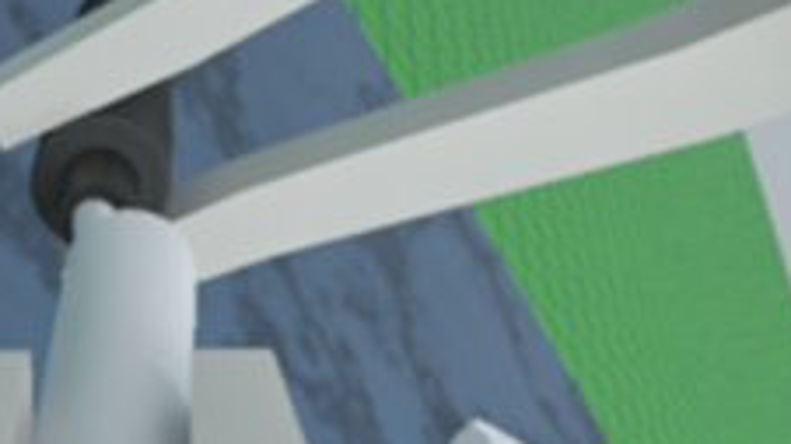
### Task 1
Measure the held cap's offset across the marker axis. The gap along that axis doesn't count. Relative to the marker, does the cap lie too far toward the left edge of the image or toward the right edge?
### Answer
It lies too far toward the right edge.
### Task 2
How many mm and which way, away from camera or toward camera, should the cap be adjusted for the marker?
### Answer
1.5 mm toward the camera.
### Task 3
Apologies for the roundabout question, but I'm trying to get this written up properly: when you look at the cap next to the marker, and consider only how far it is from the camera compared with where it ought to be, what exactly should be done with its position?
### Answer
Move it closer to the camera
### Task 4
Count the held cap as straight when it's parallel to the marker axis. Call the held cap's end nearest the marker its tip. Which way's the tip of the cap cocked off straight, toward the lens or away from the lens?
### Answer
Toward
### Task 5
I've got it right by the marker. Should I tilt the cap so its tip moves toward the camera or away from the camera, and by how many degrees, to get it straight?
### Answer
Tip away from the camera, 2.3°
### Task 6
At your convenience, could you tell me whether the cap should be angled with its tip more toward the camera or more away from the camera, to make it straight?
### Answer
Away
